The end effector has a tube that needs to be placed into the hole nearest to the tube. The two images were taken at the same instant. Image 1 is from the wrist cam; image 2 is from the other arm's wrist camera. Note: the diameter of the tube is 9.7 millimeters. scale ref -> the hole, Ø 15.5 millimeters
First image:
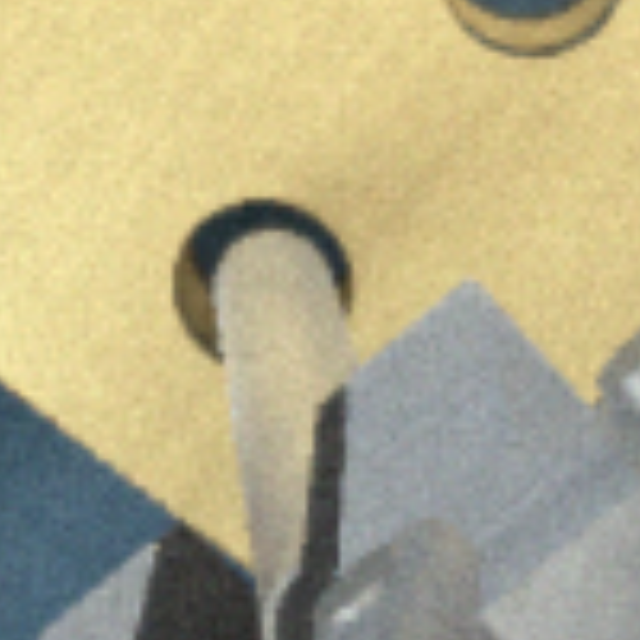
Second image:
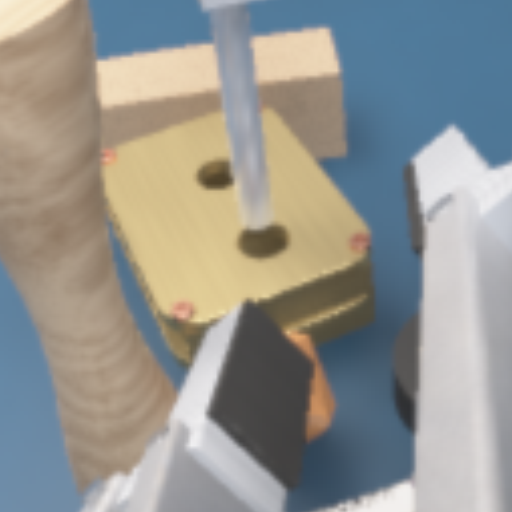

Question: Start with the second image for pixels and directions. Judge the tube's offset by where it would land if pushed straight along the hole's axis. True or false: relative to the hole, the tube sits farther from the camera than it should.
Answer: True
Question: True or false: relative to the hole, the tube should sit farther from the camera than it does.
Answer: False
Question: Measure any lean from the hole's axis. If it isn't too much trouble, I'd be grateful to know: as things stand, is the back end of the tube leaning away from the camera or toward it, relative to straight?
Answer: Away
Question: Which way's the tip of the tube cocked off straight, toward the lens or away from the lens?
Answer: Toward
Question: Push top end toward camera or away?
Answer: toward
